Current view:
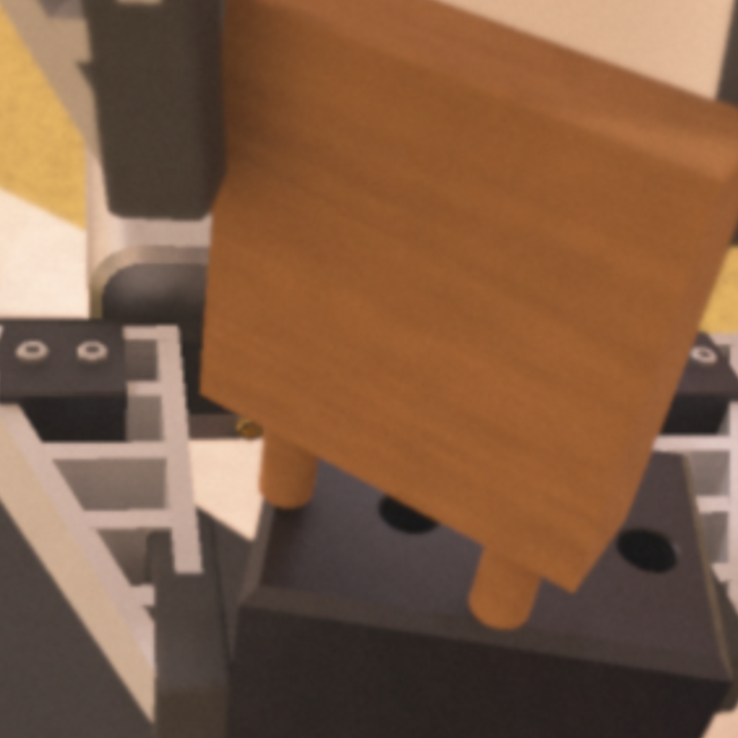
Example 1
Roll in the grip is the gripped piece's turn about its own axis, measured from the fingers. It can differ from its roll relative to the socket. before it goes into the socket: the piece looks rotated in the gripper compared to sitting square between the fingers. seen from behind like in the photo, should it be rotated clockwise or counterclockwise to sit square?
counterclockwise
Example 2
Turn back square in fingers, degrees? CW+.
-28°
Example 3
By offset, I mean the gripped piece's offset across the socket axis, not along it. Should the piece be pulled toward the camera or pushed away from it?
pushed
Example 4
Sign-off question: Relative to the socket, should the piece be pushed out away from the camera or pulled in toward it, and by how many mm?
Out away from the camera, 8.8 mm
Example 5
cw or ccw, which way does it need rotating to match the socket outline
ccw
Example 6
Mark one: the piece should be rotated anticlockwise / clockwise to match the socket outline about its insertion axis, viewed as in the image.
anticlockwise
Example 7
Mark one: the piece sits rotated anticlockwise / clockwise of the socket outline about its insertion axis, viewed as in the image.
clockwise
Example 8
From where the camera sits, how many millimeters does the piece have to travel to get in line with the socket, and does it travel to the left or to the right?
14.1 mm, to the right
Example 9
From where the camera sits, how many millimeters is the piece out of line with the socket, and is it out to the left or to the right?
14.1 mm, to the left
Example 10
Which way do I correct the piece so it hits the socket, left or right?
right
